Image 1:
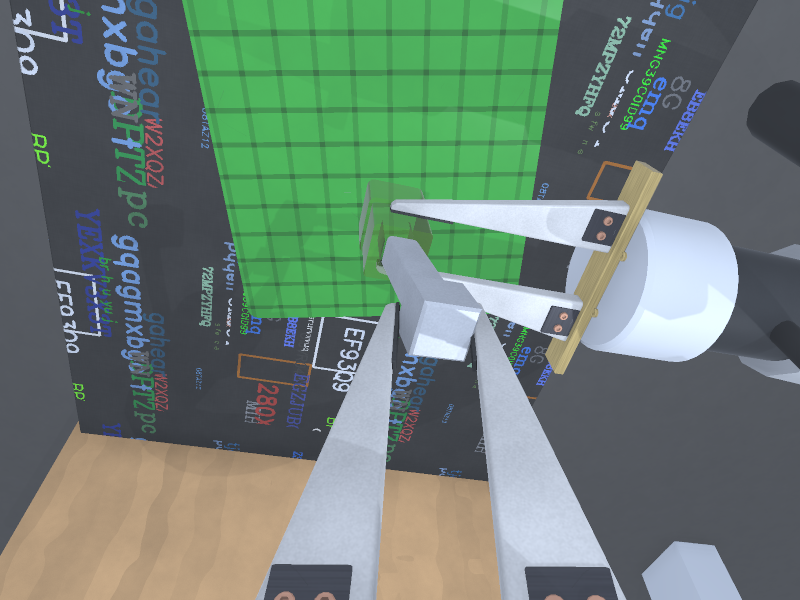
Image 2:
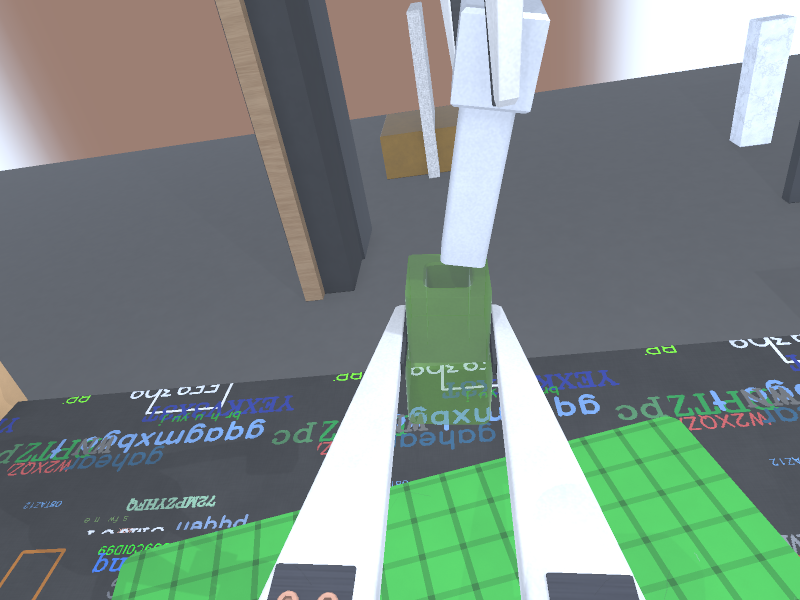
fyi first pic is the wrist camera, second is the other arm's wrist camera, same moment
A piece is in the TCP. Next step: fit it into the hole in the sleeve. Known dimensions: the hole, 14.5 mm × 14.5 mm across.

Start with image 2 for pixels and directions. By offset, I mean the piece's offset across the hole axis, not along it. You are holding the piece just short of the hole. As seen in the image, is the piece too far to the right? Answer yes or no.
Yes

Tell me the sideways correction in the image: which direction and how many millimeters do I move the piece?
Left, 4.9 mm

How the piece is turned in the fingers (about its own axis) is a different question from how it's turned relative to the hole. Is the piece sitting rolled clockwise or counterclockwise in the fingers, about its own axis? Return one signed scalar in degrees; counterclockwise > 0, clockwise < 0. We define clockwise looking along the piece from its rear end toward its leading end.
-17.1

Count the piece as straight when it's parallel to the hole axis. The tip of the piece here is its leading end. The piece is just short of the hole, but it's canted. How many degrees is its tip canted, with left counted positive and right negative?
+7.0°

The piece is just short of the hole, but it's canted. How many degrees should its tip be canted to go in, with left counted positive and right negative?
-7.0°

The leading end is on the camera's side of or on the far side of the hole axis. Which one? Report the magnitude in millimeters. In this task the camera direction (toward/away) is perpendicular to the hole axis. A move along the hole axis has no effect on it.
far side, 1.0 mm

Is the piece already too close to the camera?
No

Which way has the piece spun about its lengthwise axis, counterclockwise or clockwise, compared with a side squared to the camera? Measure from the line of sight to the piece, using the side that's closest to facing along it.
counterclockwise

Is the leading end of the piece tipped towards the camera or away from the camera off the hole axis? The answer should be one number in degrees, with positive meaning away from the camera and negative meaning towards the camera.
5.7

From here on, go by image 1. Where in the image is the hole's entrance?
(397, 255)

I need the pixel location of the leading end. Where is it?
(399, 253)

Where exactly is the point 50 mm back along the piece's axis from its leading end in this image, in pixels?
(428, 302)

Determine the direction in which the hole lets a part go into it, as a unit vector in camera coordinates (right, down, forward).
[-0.08, -0.51, 0.86]

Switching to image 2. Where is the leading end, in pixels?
(462, 253)

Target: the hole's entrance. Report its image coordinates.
(447, 274)

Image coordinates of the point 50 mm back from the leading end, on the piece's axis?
(488, 98)

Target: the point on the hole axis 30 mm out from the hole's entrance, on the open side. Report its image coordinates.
(447, 188)

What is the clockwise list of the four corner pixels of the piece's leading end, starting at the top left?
(441, 238), (484, 242), (485, 268), (440, 263)

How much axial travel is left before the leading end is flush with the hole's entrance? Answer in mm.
7.5 mm

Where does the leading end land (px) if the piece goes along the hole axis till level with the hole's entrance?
(462, 272)

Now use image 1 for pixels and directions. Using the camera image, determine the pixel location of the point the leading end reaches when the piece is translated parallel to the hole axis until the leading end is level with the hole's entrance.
(398, 245)

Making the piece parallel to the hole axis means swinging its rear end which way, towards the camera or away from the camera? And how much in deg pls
away, 4.2°

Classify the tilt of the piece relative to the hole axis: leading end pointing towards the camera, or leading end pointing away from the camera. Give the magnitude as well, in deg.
away, 4.2°
